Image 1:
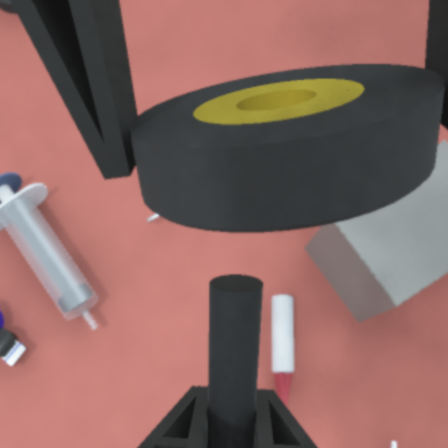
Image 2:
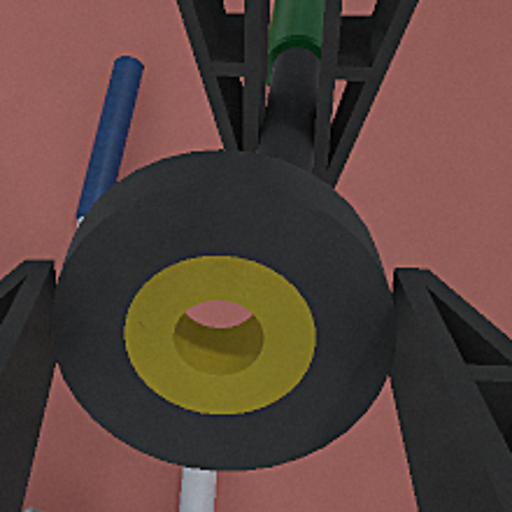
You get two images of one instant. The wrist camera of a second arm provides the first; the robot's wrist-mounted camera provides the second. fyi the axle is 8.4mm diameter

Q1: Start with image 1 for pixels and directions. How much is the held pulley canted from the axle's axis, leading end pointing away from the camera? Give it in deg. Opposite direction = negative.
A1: 10

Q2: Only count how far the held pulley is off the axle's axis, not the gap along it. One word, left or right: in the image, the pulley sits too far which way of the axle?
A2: right

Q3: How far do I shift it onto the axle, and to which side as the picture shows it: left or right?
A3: 5.3 mm to the left

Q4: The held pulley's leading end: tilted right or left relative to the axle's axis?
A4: right

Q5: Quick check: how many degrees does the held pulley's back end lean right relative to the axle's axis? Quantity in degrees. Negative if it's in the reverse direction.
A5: -6

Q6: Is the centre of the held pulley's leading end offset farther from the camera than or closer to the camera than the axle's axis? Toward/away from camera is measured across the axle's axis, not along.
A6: closer

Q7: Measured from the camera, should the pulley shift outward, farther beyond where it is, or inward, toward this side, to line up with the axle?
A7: Outward
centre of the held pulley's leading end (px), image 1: (278, 175)
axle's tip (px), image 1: (236, 283)
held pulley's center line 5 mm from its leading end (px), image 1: (277, 137)
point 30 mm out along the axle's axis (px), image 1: (243, 69)
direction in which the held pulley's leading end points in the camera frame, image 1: [0.18, 0.81, 0.56]
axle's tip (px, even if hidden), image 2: (273, 240)
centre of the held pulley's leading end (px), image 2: (219, 293)
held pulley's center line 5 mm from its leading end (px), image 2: (218, 315)
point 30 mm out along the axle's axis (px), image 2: (250, 405)
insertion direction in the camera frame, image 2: [0.25, -0.57, 0.78]
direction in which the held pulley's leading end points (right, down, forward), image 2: [0.15, -0.44, 0.89]
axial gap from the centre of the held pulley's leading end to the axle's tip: 17.0 mm
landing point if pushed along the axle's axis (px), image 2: (235, 211)
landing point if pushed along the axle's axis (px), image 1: (270, 293)
